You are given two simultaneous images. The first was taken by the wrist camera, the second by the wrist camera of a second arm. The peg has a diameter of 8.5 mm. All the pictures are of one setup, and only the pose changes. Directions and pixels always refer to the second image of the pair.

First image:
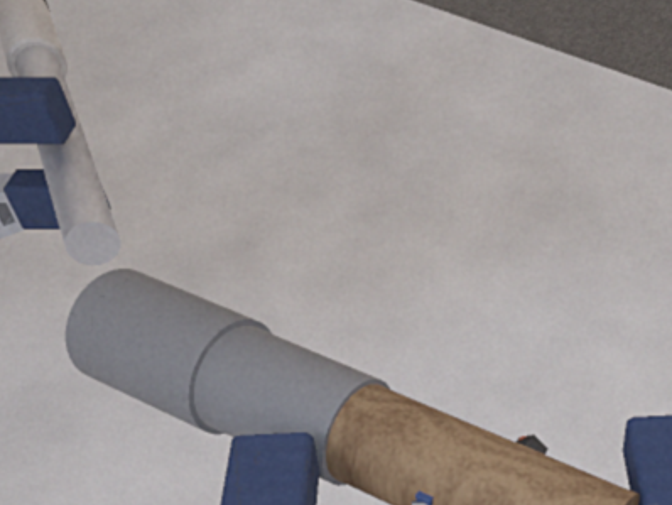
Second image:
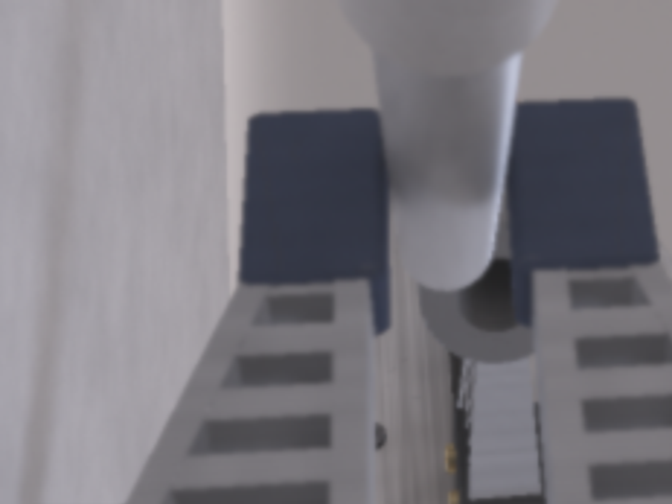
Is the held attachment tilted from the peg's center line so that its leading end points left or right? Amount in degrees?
right, 1.8 degrees
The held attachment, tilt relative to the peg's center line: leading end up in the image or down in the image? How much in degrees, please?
down, 33.9 degrees
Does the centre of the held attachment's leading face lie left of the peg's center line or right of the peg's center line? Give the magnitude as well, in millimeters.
right, 5.5 mm
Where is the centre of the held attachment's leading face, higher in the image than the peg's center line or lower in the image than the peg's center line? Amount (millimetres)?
higher, 0.4 mm
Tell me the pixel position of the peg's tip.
(445, 243)
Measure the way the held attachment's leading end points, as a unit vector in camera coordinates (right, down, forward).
[0.10, 0.33, -0.94]

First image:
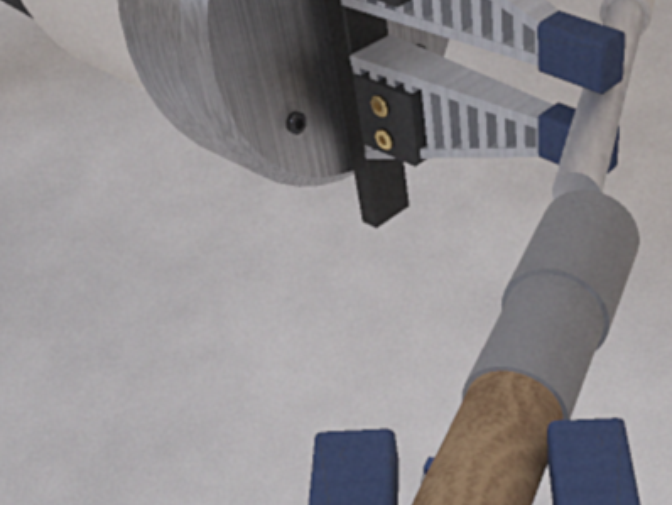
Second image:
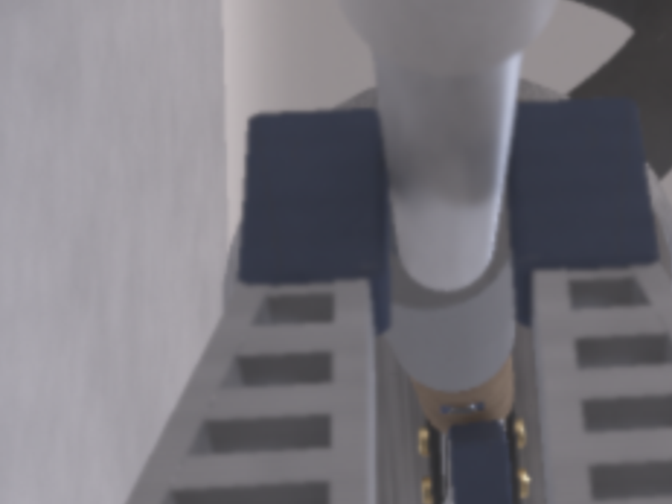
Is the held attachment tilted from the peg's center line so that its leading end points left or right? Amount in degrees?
left, 3.5 degrees
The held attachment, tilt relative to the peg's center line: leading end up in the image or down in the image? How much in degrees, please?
up, 5.0 degrees
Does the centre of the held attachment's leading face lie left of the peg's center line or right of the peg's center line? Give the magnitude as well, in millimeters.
left, 1.7 mm
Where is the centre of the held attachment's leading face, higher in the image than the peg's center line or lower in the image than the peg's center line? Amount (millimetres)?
higher, 3.7 mm
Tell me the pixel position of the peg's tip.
(445, 243)
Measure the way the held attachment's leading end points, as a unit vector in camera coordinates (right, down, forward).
[0.02, -0.34, -0.94]

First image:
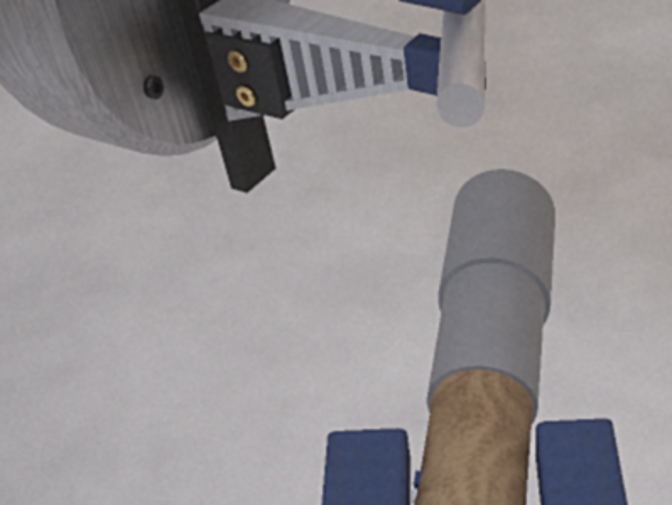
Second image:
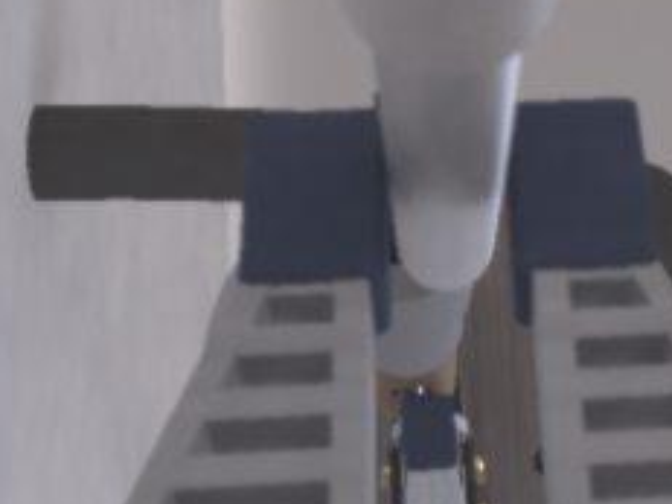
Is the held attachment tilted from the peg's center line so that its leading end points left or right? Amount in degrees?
left, 0.2 degrees
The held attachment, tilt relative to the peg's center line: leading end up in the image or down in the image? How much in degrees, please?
up, 4.6 degrees
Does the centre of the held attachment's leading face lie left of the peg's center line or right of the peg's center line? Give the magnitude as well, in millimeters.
left, 5.3 mm
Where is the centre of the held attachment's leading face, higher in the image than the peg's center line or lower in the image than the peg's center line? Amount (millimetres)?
higher, 7.0 mm
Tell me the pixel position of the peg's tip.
(445, 243)
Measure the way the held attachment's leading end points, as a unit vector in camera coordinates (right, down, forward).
[0.08, -0.33, -0.94]

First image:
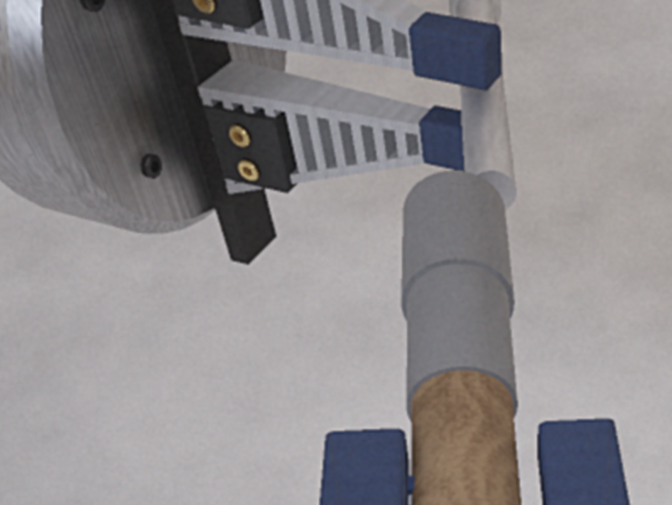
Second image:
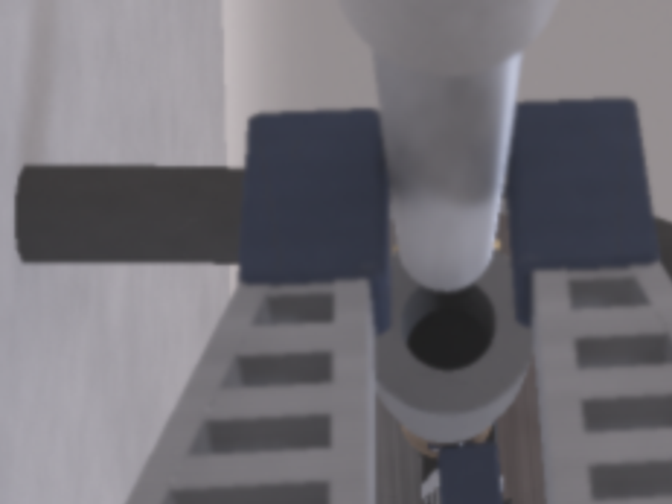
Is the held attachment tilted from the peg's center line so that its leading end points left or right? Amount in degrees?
0.0 degrees
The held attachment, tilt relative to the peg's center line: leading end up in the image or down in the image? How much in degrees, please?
0.0 degrees
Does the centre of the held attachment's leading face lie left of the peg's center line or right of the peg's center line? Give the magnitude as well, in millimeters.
right, 0.4 mm
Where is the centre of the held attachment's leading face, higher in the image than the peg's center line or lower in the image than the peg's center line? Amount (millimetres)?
lower, 6.3 mm
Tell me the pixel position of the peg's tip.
(445, 243)
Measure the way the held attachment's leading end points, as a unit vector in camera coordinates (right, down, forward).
[0.08, -0.25, -0.96]
